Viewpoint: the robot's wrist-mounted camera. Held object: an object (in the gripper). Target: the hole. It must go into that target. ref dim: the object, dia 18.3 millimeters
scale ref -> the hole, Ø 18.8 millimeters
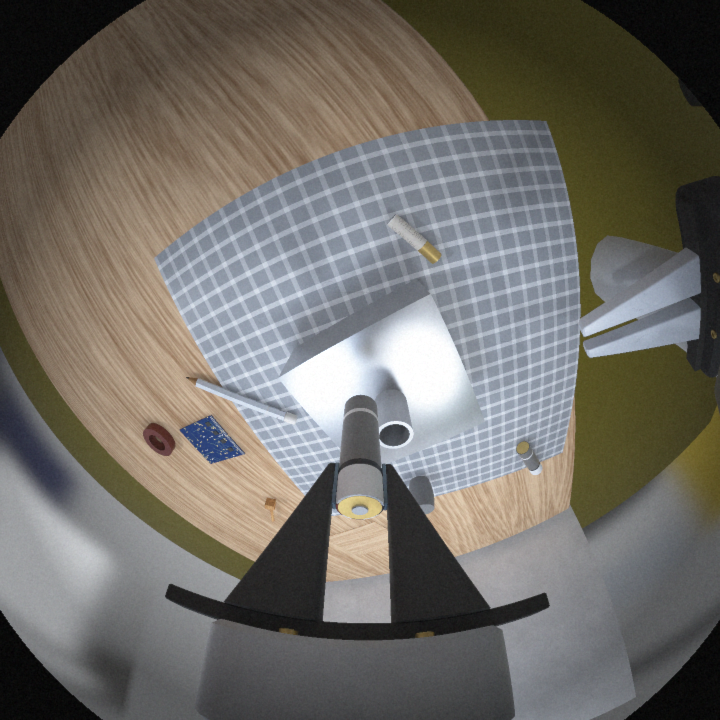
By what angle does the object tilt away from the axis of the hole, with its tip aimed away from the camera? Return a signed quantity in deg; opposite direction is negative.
1

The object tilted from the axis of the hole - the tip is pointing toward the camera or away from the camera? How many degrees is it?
1° away

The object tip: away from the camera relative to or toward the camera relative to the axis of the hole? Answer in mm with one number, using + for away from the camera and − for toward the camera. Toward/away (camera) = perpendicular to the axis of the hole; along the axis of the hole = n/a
-23

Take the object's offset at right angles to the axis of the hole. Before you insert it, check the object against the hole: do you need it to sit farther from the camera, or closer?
Farther

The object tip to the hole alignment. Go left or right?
right

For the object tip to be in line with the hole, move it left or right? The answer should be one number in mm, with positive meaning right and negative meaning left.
19

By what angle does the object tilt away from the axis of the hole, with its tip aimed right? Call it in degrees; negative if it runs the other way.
-1
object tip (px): (360, 408)
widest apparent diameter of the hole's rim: 31 px
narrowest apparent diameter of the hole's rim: 22 px
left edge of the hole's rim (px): (379, 436)
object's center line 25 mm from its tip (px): (360, 438)
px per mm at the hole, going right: 1.6
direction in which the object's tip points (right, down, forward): [0.00, -0.48, 0.88]
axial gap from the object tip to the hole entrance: 0 mm
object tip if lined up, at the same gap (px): (394, 436)
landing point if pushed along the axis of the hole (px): (360, 407)
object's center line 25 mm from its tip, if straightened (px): (359, 439)
